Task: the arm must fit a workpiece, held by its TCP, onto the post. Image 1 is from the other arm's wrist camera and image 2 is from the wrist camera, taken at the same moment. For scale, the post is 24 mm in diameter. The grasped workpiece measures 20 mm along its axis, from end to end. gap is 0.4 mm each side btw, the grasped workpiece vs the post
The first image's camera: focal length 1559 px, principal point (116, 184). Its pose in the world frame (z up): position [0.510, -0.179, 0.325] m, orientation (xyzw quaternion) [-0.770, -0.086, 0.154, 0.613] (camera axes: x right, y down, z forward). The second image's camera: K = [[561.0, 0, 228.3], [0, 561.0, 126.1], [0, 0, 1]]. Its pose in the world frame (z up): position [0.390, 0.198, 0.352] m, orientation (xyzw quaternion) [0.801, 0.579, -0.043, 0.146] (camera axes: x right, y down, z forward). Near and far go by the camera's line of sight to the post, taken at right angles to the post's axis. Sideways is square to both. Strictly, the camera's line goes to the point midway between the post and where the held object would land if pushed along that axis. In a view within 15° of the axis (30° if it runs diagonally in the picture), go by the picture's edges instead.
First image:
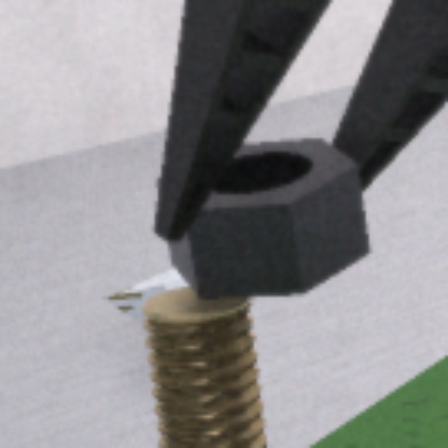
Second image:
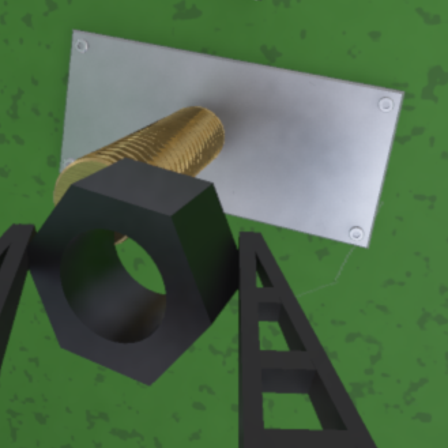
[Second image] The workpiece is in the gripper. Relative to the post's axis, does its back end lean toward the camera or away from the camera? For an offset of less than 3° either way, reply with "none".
Away
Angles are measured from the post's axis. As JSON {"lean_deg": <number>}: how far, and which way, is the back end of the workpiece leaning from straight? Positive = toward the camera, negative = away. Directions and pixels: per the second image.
{"lean_deg": -8}
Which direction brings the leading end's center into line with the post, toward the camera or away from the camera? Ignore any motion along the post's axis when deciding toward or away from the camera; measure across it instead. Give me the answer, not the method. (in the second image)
Away
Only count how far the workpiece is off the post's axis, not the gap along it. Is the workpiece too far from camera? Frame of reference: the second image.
No
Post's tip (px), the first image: (195, 299)
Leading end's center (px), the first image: (269, 259)
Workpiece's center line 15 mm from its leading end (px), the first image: (258, 195)
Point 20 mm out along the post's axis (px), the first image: (183, 207)
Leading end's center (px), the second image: (159, 245)
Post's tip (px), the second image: (94, 204)
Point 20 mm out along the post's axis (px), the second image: (50, 233)
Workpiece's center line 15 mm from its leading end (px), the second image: (125, 274)
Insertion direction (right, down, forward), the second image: [0.24, -0.18, 0.95]
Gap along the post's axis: 3.9 mm
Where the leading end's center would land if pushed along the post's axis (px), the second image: (165, 239)
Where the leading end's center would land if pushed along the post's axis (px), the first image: (271, 277)
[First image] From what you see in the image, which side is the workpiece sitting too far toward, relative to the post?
The right
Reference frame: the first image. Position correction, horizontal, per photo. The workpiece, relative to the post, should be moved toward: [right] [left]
Left
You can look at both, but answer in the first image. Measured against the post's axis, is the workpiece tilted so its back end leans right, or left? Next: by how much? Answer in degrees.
3° left
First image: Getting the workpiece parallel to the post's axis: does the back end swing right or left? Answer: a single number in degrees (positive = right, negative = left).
3
